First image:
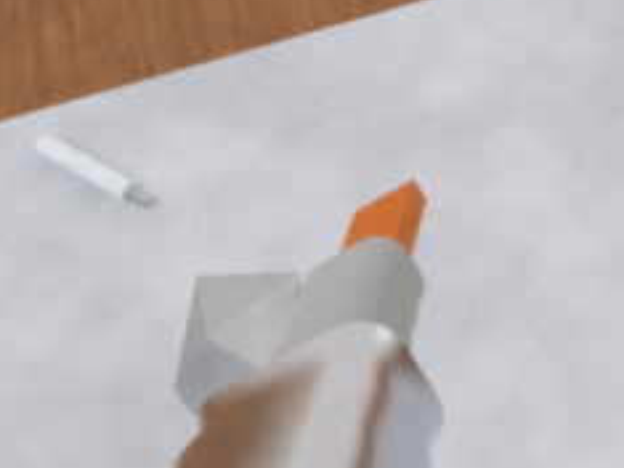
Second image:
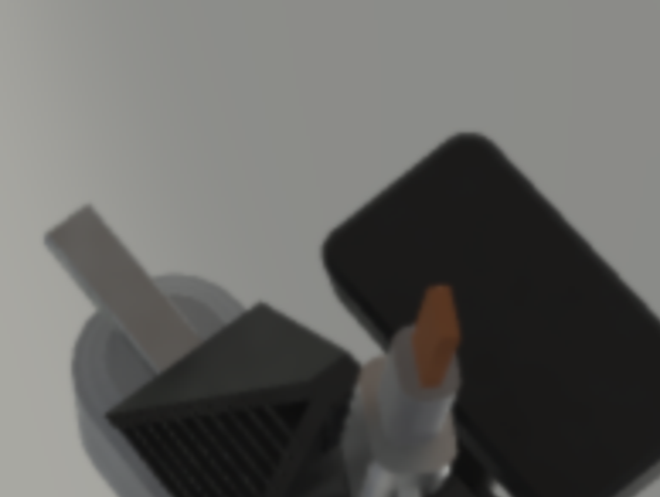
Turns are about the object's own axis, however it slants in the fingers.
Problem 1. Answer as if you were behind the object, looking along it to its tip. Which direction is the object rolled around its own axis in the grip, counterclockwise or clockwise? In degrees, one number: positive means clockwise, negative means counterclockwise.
-30
